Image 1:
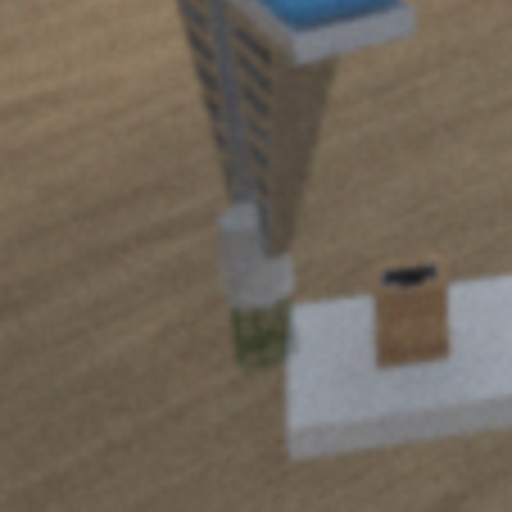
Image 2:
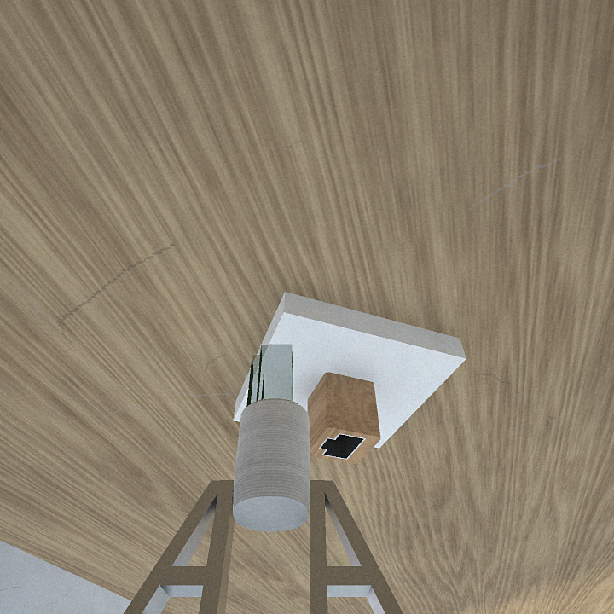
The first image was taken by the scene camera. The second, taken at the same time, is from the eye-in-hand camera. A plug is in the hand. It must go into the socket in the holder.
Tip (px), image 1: (267, 356)
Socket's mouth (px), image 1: (409, 274)
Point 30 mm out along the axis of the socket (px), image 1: (403, 155)
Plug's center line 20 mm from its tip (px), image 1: (257, 273)
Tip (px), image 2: (277, 361)
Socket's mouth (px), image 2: (343, 446)
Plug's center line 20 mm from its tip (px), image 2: (274, 441)
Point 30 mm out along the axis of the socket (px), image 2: (350, 563)
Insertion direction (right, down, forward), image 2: [0.00, -0.70, 0.71]
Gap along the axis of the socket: 1 mm
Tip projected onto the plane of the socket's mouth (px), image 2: (277, 359)
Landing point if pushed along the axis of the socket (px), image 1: (267, 358)
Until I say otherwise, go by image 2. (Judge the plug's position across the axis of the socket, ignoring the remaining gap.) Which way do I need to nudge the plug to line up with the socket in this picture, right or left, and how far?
Right, 16 mm
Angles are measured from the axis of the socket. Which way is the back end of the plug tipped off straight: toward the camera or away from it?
The back end is tipped toward the camera.
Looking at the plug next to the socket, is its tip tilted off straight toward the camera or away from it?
Its tip is tilted off away from the camera.
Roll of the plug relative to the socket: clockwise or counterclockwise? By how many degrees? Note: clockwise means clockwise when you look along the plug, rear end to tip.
20 degrees counterclockwise
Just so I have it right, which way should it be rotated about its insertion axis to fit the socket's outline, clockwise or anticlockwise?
Clockwise
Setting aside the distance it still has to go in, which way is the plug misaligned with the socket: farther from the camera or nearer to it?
Nearer
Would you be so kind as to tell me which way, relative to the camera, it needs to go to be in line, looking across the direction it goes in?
Away from the camera
